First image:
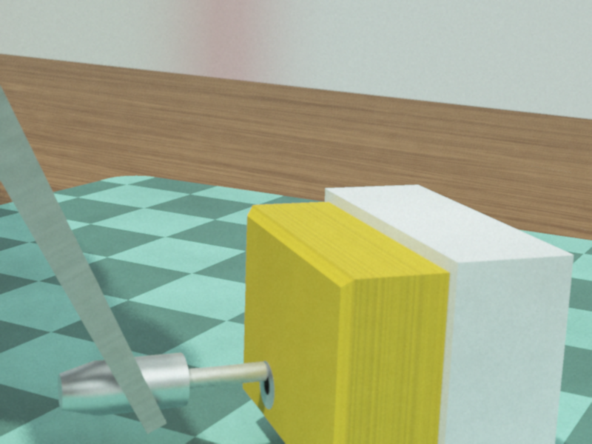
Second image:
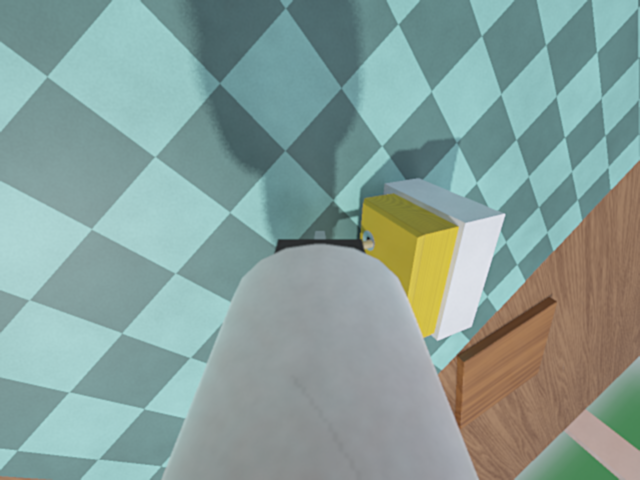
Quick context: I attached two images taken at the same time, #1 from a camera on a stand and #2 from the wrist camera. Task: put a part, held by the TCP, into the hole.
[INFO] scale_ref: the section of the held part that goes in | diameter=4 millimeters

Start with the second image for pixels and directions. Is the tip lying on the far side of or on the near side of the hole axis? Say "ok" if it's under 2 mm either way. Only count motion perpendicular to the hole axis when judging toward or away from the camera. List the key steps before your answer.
The second image: tip at x=371, y=243, hole at x=368, y=240
The first image: tip at x=266, y=371, hole at x=266, y=385
Let g be the gap along the axis, d the offset away from the second image's camera, and s the offset downward in the second image
s ≈ 1.6 mm
In the second image it looks -1.2 mm out along the axis: 0.86 g + 0.52 d = -1.2
In the first image it looks -2.9 mm across the axis (down is positive): 0.99 d - 0.17 s = -2.9
Solving: g = 0.2 mm, d = -2.7 mm
=> Near side
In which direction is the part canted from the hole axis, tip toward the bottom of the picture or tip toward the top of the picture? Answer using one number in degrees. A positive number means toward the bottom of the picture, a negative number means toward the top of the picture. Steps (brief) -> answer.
Tip at x=371, y=243
10 mm back along its center line: x=354, y=247
If it were straight, that would be at x=354, y=247
The difference has a component of 0.2 px toward the bottom of the picture
At about 2.09 px/mm, that's 0.2 / 2.09 = 0.1 mm
Its rear end leans asin(0.1 / 10) = 1° that way, so its tip points toward the top of the picture
=> -1
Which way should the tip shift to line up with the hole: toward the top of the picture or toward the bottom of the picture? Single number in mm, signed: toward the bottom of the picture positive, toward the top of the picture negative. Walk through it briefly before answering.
Tip at x=371, y=243, hole at x=368, y=240
Gap along the axis ≈ 0.2 mm
Pushed straight in, it lands at x=372, y=243
Its miss has a component of 3.3 px toward the bottom of the picture
Scale that way ≈ 2.02 px/mm
Offset = 3.3 / 2.02 = 1.6 mm
=> -1.6
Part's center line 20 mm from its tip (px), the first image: x=173, y=380
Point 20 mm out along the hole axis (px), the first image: x=173, y=394
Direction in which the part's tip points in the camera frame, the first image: [0.94, -0.05, 0.34]
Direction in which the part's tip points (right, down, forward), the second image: [0.90, -0.20, 0.38]
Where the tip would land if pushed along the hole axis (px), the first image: x=267, y=370
